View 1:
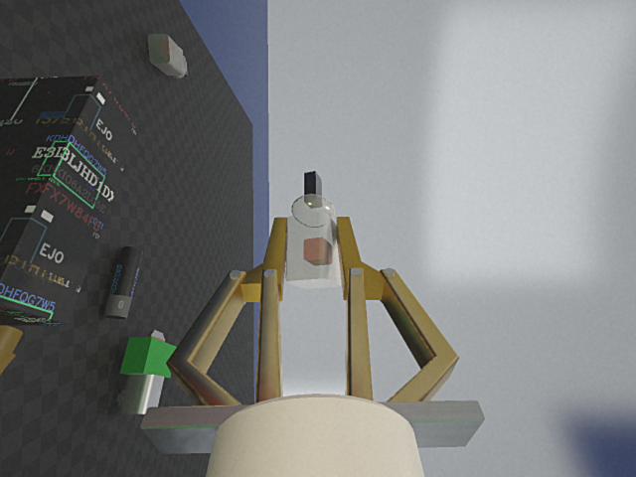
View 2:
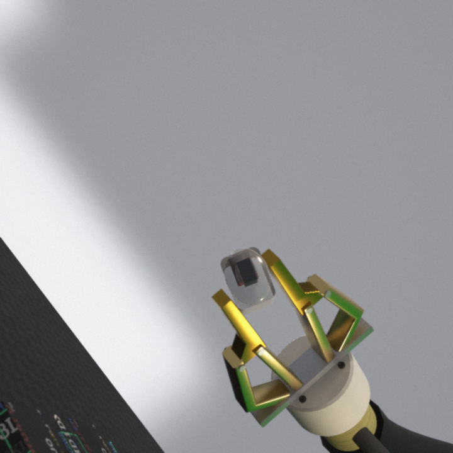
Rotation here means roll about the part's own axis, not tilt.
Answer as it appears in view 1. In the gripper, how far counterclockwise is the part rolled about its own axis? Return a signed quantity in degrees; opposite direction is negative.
19
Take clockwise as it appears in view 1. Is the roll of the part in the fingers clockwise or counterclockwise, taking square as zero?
Counterclockwise
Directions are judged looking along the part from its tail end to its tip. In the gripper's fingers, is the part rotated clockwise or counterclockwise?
Counterclockwise
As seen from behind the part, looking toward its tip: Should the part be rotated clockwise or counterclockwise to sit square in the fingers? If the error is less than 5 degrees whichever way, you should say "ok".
Clockwise
